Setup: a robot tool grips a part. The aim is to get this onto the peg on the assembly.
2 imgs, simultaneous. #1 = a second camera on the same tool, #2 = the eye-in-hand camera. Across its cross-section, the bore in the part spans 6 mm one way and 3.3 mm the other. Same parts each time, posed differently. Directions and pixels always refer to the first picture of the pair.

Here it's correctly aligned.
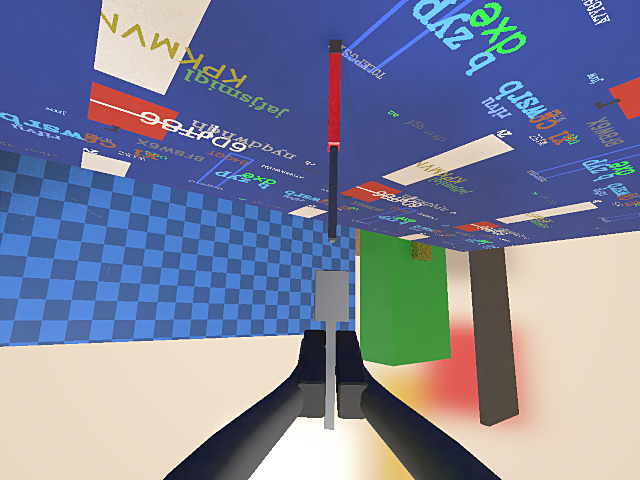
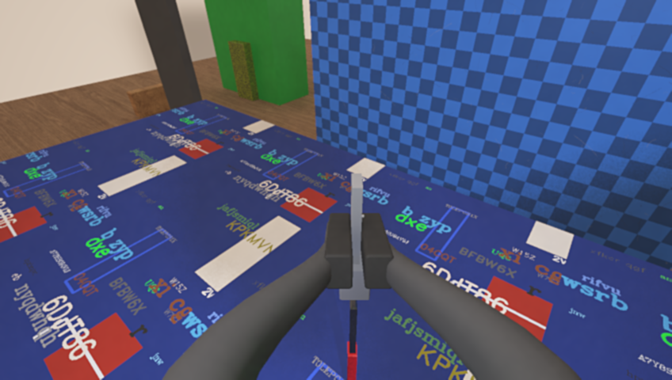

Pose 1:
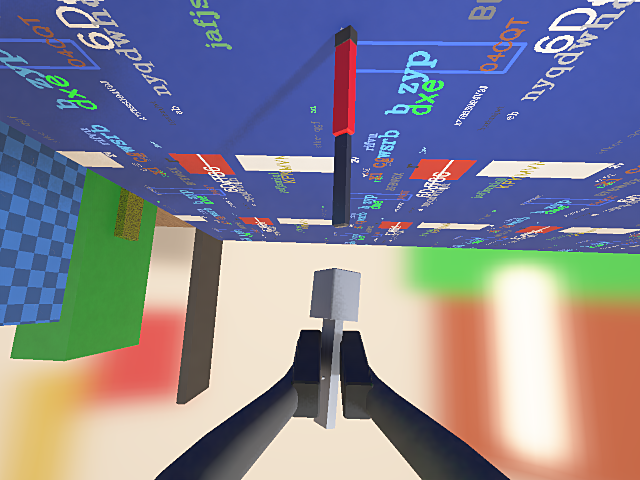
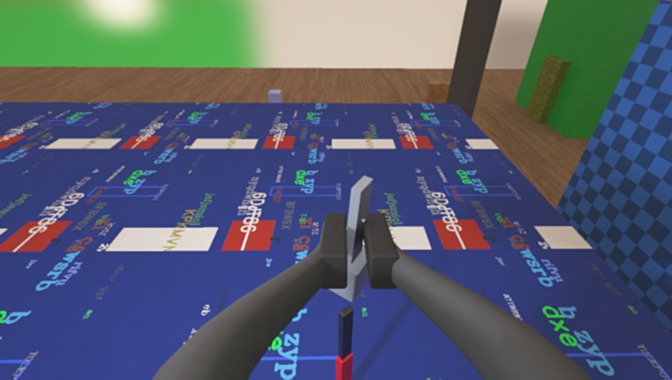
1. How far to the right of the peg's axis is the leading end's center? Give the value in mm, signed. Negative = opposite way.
-0.8
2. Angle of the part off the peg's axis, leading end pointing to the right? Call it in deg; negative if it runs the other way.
3
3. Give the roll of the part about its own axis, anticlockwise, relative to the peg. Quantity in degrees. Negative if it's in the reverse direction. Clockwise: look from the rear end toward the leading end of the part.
20
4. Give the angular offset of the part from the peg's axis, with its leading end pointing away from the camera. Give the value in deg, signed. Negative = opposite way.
4
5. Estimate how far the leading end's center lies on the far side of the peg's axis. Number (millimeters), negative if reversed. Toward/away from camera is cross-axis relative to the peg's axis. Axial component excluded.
0.9
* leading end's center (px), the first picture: (337, 271)
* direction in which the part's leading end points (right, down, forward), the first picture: [0.10, -0.97, 0.24]
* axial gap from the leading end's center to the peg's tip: 15.8 mm

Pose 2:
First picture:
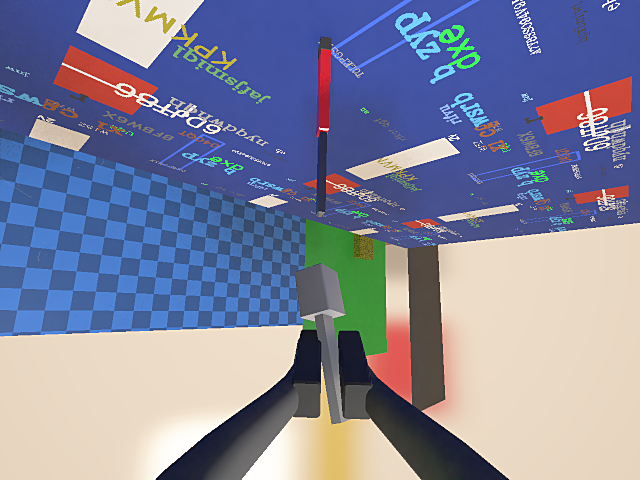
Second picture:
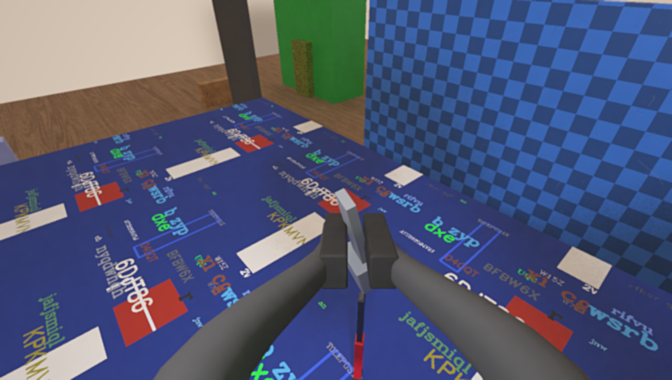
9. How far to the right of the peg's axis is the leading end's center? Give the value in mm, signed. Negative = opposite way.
-1.1
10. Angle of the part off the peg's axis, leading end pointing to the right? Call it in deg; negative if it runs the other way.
-11
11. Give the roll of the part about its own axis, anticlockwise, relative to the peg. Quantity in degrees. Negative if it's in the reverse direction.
35
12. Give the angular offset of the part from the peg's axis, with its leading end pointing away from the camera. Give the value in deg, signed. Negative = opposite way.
14
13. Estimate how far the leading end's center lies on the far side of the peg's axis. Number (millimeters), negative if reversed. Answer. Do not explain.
-6.6
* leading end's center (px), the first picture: (316, 272)
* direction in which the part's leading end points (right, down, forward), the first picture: [-0.16, -0.89, 0.43]
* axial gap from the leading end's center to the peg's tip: 23.1 mm

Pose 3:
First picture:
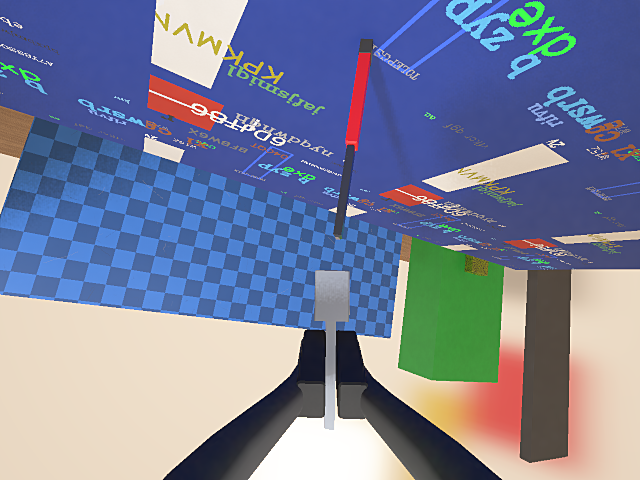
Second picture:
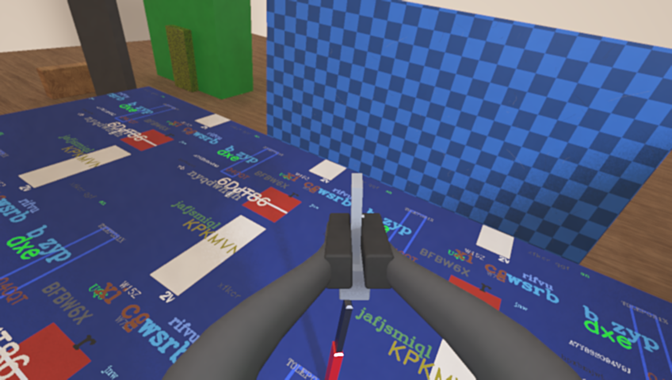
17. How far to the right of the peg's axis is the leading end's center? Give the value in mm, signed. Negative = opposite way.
-0.3
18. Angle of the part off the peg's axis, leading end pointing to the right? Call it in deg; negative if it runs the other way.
-8
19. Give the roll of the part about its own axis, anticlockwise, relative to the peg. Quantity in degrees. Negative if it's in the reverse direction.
-9
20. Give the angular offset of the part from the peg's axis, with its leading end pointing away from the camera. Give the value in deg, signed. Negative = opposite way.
1
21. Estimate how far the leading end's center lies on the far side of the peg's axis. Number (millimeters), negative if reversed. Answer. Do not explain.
-1.6
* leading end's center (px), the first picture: (331, 272)
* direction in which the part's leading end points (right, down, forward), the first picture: [0.02, -0.98, 0.20]
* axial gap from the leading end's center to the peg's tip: 12.4 mm
